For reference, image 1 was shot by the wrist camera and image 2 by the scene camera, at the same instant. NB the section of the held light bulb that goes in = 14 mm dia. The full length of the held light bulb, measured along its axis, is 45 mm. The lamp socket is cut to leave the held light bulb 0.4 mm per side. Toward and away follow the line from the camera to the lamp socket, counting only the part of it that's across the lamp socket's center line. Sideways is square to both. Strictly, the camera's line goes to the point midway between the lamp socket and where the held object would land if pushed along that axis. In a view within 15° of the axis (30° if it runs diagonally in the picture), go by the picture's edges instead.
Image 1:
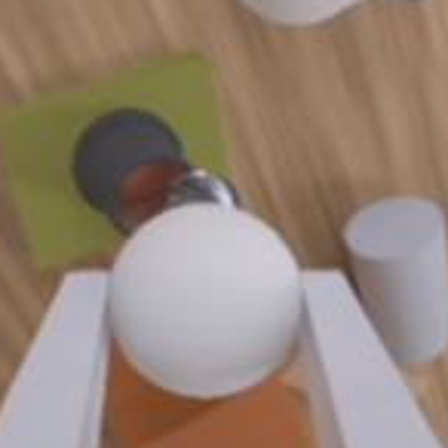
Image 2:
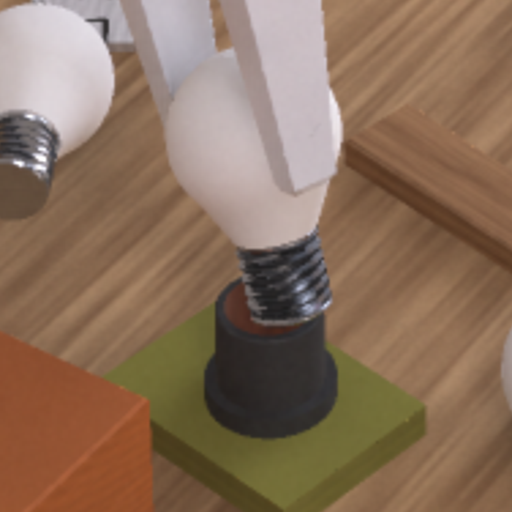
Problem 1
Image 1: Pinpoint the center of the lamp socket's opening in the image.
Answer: [155, 199]
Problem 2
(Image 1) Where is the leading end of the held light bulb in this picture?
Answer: [201, 205]
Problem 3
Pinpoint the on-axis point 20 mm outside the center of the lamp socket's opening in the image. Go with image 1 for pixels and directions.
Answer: [195, 252]
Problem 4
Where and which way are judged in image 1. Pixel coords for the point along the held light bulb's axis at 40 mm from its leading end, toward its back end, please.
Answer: [206, 337]
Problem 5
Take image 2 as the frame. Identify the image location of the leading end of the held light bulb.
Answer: [292, 309]
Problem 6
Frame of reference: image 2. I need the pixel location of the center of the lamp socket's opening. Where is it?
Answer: [269, 304]
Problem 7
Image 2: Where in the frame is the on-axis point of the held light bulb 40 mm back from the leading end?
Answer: [242, 80]
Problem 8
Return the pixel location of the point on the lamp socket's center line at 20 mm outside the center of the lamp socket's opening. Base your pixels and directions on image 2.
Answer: [268, 209]
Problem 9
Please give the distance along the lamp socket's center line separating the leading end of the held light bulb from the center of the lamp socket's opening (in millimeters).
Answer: 4.3 mm
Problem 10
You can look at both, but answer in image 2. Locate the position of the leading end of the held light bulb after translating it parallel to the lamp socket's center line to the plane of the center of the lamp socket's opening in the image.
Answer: [292, 329]
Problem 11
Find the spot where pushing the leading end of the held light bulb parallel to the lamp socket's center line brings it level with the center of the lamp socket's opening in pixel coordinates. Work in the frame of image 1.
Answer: [193, 195]
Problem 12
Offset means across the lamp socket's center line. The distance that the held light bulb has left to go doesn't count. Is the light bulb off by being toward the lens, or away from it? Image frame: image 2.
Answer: Toward the lens, 6.2 mm.
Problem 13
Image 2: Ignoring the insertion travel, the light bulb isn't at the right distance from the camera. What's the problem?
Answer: It's too close to the camera.
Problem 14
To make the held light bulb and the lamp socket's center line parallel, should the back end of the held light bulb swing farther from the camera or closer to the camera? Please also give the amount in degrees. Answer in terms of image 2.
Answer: Closer, 17°
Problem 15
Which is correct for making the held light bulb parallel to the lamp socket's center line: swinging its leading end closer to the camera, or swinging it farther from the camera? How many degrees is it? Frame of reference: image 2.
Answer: Farther, 17°
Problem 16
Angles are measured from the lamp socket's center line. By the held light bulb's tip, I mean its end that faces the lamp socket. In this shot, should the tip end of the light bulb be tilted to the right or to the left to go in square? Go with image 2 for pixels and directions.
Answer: It should be tilted to the left.
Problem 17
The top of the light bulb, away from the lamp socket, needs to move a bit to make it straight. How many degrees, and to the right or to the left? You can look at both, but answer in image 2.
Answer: 11° to the right
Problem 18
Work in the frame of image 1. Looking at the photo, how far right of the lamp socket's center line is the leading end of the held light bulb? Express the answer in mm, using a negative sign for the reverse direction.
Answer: 5.8
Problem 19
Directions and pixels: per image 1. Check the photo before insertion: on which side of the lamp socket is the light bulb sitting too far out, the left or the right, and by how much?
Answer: The right, 5.8 mm
